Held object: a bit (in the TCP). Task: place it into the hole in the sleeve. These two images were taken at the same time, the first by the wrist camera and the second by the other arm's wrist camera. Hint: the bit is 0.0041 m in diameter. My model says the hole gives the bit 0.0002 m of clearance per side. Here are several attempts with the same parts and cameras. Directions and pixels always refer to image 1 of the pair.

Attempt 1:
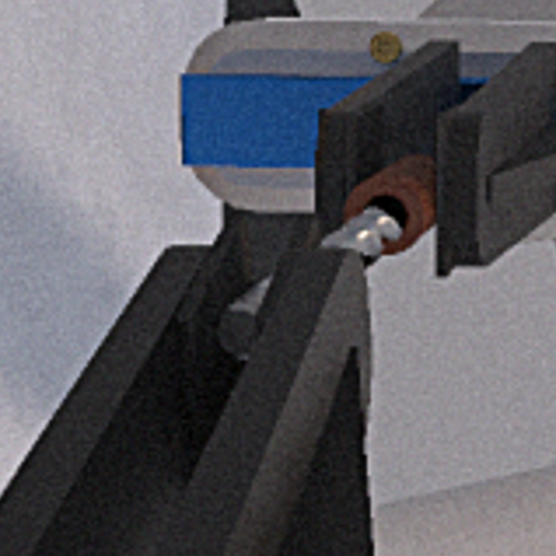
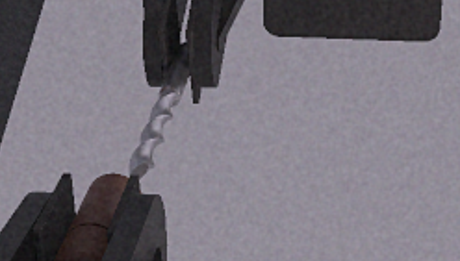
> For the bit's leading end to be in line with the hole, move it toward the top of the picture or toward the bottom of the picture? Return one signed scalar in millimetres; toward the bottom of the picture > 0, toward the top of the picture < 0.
0.6

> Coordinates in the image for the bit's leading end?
(382, 223)

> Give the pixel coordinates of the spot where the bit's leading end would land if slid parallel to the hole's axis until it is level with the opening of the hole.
(400, 210)

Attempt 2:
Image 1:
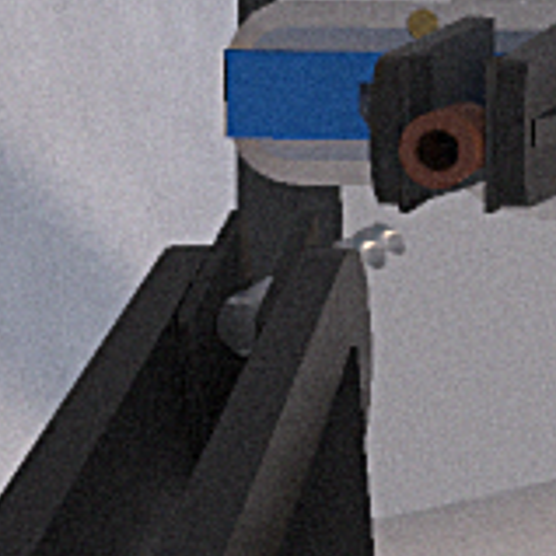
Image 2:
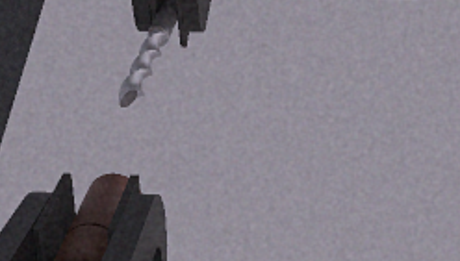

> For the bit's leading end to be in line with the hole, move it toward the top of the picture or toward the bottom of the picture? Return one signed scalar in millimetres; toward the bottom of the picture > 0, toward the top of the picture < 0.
-7.0

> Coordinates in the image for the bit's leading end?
(388, 238)

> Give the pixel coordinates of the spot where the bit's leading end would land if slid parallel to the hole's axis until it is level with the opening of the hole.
(423, 215)

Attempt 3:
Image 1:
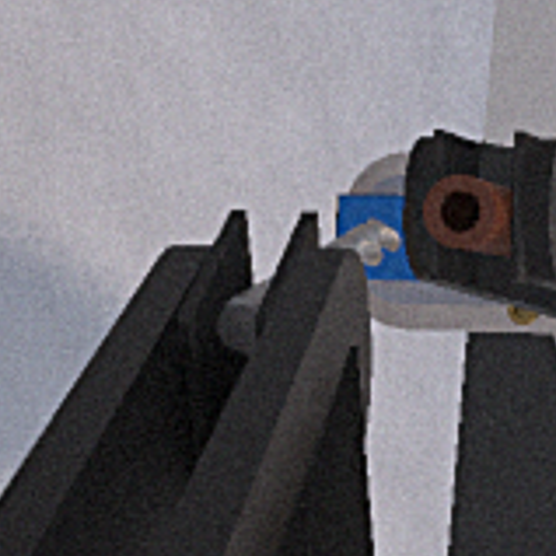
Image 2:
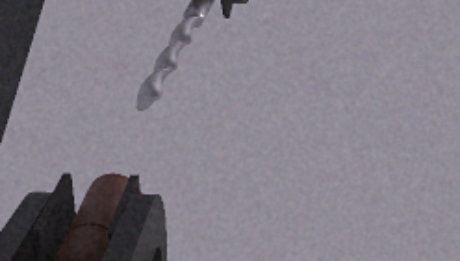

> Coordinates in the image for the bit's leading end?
(382, 235)

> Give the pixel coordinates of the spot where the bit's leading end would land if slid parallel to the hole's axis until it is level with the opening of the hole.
(457, 247)

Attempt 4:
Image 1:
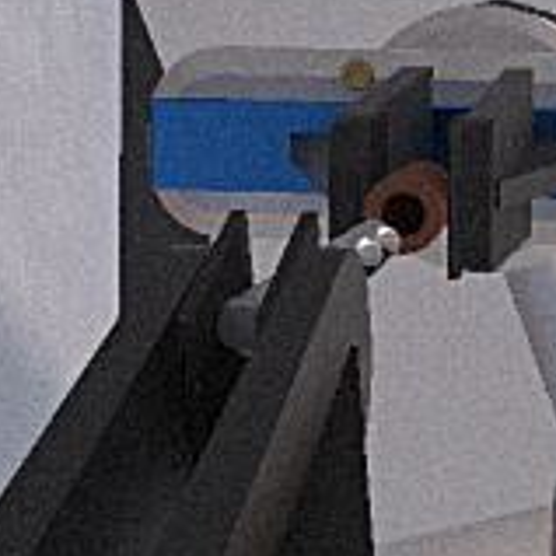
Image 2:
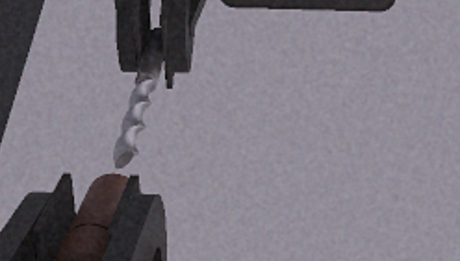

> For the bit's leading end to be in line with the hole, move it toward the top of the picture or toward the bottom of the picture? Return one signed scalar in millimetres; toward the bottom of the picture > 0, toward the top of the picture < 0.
-0.9

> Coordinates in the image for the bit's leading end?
(382, 235)

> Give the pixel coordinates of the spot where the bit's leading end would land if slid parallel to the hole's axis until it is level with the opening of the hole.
(395, 224)

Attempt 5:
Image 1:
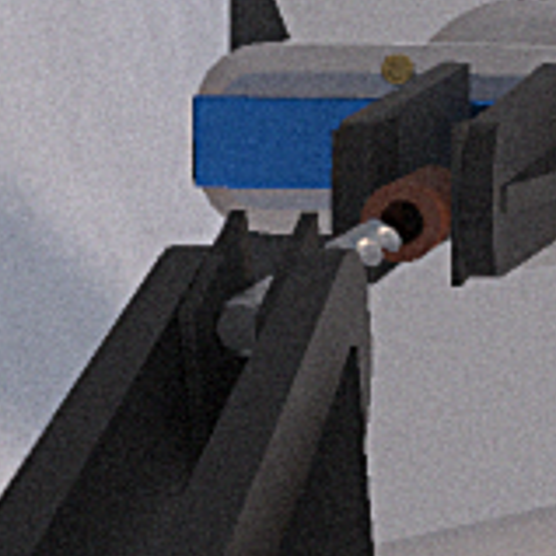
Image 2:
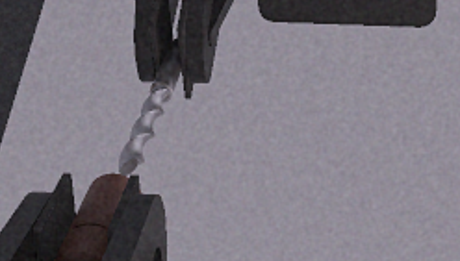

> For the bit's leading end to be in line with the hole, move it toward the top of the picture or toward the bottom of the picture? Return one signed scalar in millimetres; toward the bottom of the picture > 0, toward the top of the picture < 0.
0.0

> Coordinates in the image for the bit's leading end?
(382, 235)

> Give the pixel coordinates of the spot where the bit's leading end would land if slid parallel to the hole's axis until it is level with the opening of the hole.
(400, 223)

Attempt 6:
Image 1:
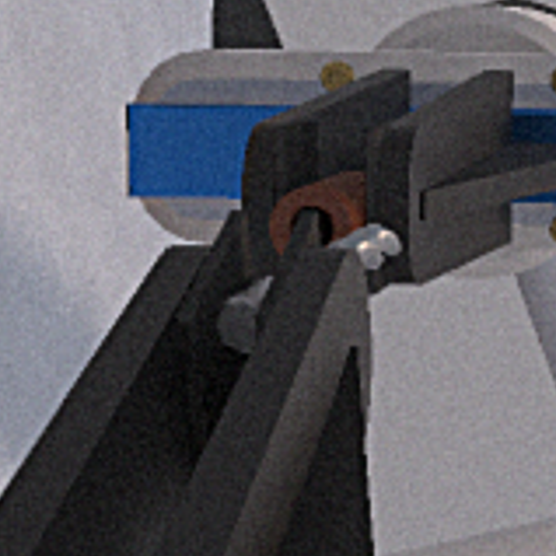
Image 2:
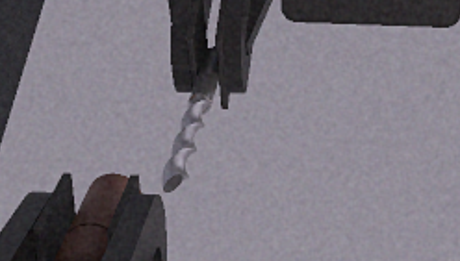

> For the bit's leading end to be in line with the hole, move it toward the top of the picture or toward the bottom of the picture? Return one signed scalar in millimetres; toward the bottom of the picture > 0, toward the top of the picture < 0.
-0.6

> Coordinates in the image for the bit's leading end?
(382, 239)

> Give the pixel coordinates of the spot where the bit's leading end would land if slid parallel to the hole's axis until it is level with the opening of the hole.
(390, 234)
